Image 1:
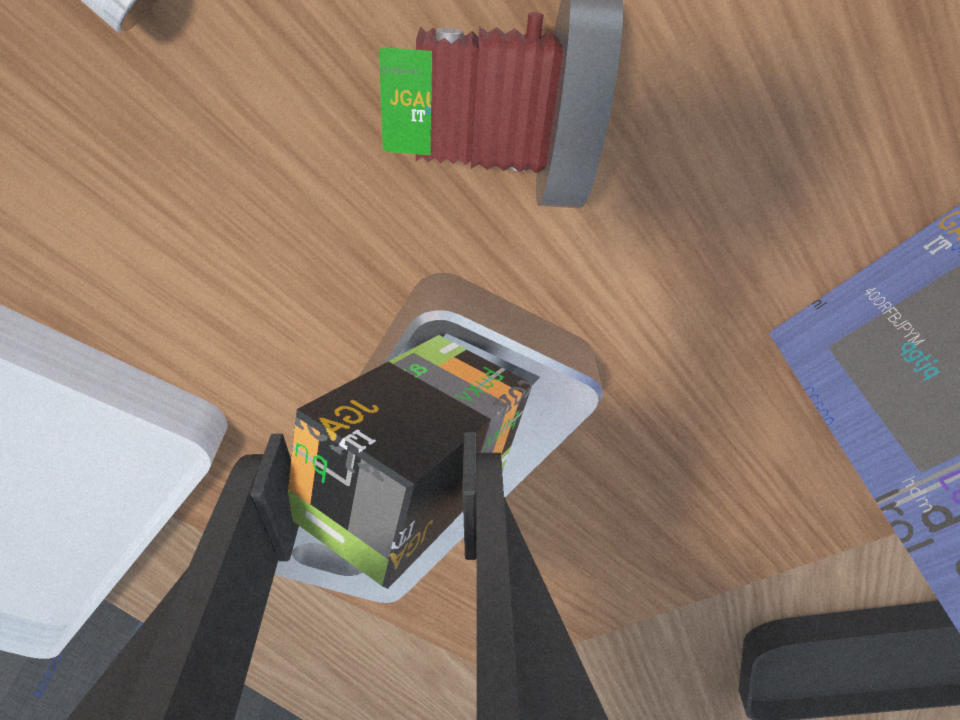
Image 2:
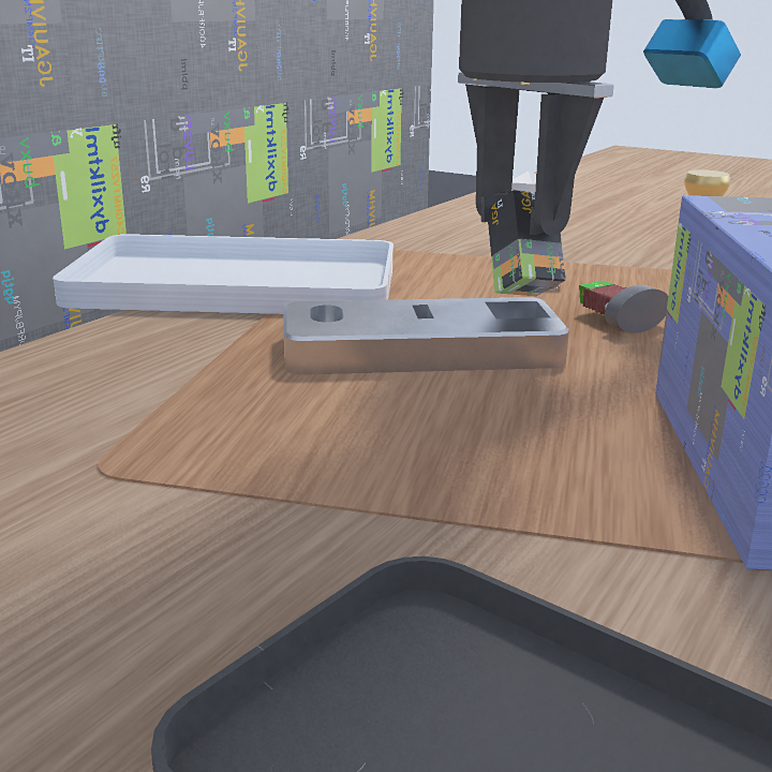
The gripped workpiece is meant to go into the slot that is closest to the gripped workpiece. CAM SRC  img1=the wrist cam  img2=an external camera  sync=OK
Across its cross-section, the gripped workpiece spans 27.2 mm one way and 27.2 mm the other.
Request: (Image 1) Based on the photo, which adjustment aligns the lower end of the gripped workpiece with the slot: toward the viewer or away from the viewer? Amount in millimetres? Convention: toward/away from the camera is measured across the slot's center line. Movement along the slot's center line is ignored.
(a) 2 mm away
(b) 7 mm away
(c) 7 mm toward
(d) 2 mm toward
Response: b
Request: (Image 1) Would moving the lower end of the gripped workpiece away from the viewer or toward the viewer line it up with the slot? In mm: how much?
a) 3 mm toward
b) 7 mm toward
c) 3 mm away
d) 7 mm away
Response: d
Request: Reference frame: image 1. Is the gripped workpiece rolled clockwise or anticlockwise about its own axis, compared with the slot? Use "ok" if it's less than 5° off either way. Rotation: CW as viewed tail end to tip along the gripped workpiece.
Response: anticlockwise
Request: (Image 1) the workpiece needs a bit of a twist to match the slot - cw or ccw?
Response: cw
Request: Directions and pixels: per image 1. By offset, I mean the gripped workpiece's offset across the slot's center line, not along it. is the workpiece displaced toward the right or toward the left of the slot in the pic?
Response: toward the right
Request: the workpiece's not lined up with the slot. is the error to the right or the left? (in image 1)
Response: to the right
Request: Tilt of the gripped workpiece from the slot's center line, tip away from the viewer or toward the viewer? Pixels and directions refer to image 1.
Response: away
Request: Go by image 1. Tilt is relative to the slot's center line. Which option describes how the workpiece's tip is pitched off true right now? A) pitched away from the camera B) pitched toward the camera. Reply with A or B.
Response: A
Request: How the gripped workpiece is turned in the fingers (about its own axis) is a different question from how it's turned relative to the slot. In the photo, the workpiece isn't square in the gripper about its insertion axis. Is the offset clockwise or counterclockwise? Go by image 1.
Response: Clockwise
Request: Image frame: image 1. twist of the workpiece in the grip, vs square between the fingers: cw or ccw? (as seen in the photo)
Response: cw
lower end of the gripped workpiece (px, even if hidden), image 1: (473, 402)
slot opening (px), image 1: (466, 390)
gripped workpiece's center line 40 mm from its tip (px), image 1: (371, 479)
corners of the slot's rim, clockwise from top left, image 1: (446, 333), (540, 376), (484, 439), (396, 403)
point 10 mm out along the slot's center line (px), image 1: (466, 416)
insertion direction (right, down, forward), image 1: [-0.01, -0.65, 0.76]
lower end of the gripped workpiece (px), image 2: (530, 287)
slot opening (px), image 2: (517, 309)
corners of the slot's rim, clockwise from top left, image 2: (484, 302), (536, 301), (551, 317), (495, 318)
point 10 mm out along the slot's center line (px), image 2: (518, 291)
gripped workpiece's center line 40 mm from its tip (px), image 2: (522, 217)
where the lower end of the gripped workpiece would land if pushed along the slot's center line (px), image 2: (528, 308)
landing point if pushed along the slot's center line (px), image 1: (473, 372)
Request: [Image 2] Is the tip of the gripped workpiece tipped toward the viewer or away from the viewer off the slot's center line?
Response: toward
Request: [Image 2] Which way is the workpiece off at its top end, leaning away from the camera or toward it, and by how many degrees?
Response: Away from the camera, 34°
